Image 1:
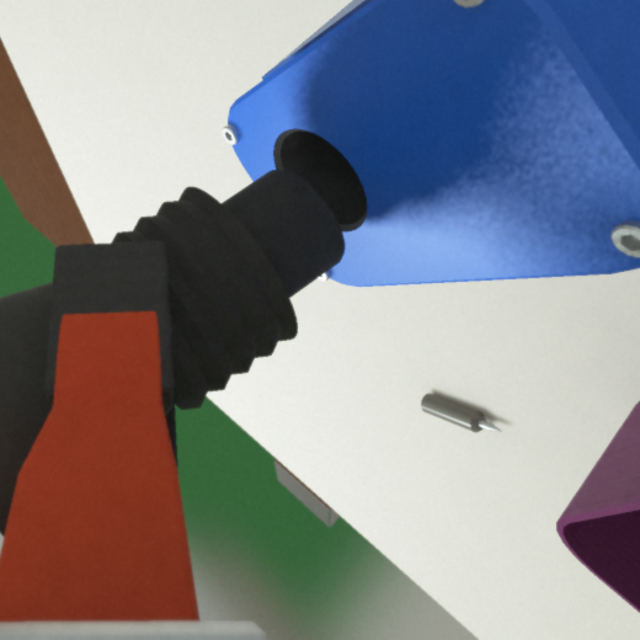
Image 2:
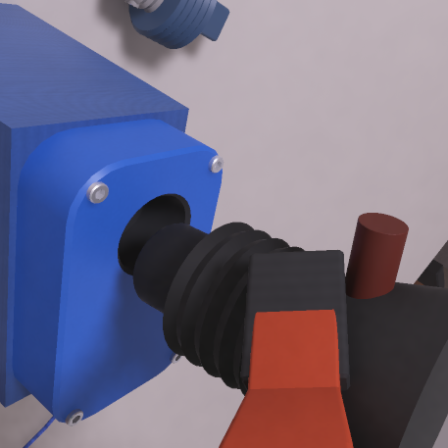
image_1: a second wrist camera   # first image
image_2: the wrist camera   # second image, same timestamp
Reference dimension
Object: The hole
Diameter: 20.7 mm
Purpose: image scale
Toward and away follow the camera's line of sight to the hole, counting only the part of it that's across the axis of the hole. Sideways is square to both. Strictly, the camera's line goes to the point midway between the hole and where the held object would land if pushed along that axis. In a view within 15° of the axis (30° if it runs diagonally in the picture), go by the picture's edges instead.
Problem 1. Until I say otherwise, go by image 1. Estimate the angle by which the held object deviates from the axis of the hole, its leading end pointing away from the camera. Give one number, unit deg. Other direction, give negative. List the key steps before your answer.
If it were straight, the held object would be seen about 60° from end-on
It's seen about 67° from end-on
Its tail end leans 67 - 60 = 7° farther from the camera, so its leading end points closer to the camera
Answer: -7

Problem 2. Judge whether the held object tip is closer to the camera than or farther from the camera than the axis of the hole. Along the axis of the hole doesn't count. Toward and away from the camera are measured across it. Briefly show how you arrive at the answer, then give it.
Image 1: leading end at (305, 214), hole at (317, 181)
Image 2: leading end at (165, 262), hole at (156, 235)
Let g be the gap along the axis, d the offset away from image 1's camera, and s the offset downward in image 1
s ≈ 3.6 mm
In image 1 it looks 5.3 mm out along the axis: 0.84 g + 0.54 d - 0.01 s = 5.3
In image 2 it looks 5.5 mm out along the axis: 0.8 g - 0.46 d - 0.37 s = 5.5
Solving: g = 7.5 mm, d = -1.8 mm
Answer: closer
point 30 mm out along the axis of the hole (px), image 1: (196, 270)
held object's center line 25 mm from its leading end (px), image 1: (194, 291)
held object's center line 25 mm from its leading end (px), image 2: (248, 306)
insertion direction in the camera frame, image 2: [-0.79, -0.45, 0.41]
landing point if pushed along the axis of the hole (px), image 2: (144, 247)
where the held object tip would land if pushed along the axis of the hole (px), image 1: (334, 193)

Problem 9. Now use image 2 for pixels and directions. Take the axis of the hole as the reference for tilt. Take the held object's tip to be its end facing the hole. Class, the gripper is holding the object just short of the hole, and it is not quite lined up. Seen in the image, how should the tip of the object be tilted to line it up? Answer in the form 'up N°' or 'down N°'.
up 6°
